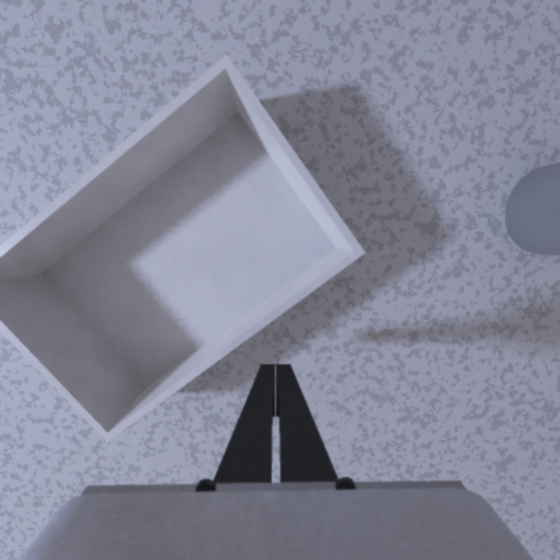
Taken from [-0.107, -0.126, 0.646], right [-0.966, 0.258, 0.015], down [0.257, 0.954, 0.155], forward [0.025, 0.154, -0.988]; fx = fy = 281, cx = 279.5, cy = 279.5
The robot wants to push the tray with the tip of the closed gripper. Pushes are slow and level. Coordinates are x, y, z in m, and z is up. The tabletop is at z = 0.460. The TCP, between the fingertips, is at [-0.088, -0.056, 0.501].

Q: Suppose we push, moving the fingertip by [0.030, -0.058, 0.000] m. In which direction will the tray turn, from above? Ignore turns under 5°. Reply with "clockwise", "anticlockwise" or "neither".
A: neither

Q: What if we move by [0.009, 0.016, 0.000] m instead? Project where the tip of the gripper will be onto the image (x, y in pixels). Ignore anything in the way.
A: [267, 399]

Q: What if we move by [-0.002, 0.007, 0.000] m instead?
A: [282, 381]

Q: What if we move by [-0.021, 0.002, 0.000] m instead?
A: [313, 363]

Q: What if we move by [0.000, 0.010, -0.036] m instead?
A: [279, 358]

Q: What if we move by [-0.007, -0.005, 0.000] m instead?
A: [285, 359]

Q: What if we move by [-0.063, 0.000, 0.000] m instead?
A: [387, 341]
